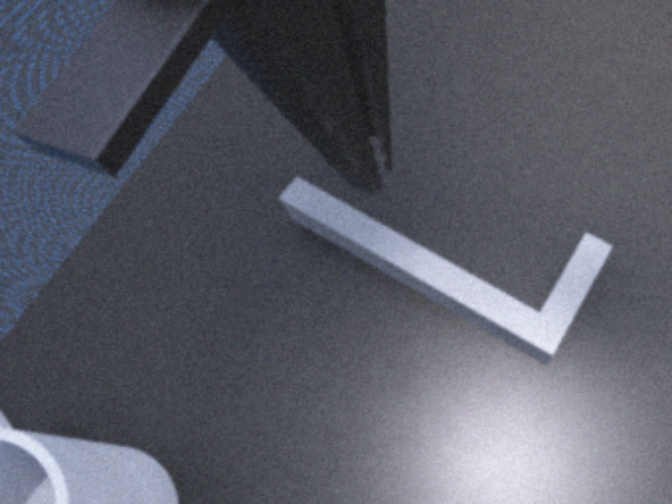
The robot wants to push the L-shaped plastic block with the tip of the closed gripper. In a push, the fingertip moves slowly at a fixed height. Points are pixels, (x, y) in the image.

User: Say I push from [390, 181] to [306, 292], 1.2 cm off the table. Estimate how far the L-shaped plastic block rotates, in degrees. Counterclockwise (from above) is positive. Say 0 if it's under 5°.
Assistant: 30
